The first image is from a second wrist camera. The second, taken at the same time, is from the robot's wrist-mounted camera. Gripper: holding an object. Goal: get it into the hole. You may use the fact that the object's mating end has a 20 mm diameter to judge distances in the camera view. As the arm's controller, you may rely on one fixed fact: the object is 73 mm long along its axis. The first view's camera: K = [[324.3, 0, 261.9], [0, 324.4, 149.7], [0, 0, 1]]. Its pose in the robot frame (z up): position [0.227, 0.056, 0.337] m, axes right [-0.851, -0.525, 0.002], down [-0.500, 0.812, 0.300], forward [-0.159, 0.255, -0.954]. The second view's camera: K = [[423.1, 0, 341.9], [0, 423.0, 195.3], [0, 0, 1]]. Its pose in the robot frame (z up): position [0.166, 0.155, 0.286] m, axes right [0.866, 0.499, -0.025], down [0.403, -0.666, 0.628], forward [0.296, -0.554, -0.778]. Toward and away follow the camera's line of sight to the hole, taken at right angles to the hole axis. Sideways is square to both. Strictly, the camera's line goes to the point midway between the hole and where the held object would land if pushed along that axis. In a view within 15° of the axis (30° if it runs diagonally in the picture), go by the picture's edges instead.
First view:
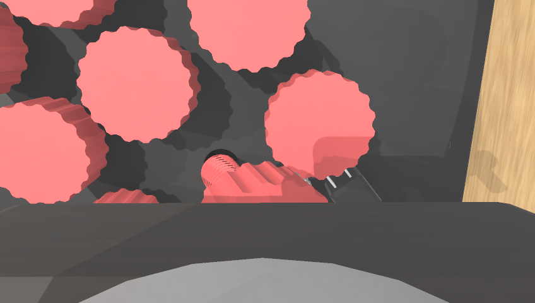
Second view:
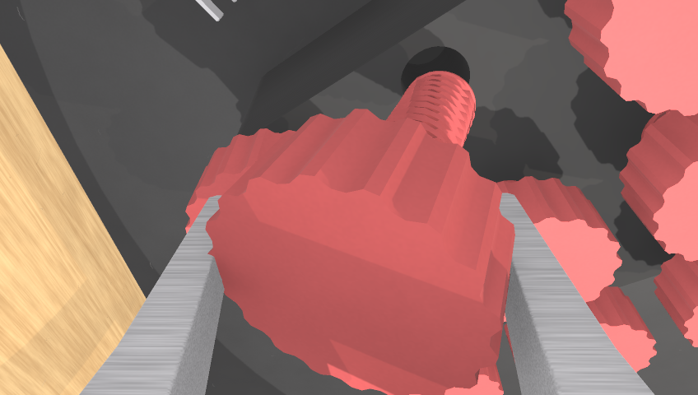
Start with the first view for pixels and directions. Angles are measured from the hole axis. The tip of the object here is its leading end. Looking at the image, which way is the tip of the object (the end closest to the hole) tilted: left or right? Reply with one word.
left
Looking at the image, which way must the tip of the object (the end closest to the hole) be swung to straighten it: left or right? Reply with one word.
right
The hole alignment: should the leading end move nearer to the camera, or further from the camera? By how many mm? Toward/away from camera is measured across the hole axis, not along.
1.4 mm further
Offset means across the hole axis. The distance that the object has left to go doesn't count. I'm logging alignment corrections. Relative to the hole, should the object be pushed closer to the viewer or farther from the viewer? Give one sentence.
It should be pushed farther from the viewer.
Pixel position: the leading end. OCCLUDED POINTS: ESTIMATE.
(218, 171)
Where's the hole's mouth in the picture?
(221, 166)
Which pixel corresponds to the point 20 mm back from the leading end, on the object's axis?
(229, 186)
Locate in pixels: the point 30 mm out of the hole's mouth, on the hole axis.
(214, 188)
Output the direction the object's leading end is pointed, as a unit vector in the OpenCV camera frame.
[-0.36, -0.29, 0.89]
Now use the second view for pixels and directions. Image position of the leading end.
(440, 103)
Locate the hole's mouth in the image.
(435, 80)
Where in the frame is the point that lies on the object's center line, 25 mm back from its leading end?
(417, 148)
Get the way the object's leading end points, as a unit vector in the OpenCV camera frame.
[0.39, -0.58, 0.72]
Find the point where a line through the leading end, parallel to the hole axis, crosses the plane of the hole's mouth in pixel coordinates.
(434, 85)
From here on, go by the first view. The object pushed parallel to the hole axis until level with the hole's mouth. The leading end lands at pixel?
(221, 163)
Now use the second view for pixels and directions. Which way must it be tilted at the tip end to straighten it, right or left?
left
